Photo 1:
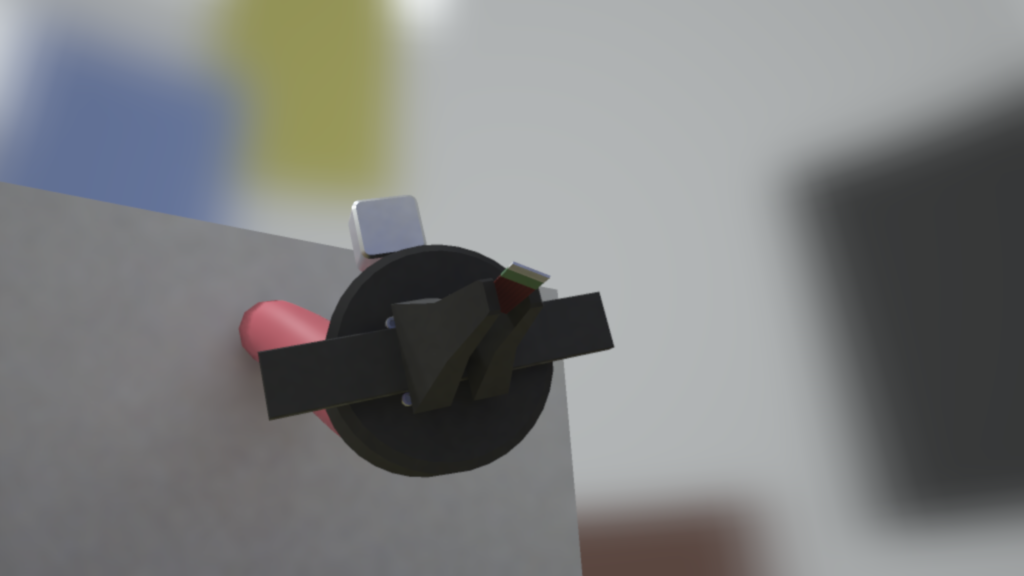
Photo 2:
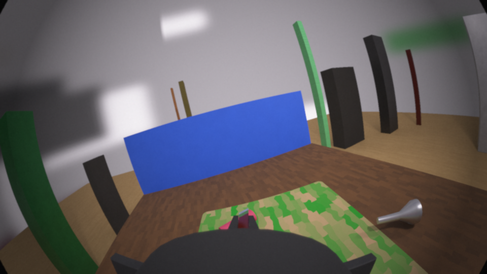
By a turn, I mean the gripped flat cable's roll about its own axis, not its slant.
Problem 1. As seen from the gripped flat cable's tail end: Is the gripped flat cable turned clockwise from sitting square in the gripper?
no
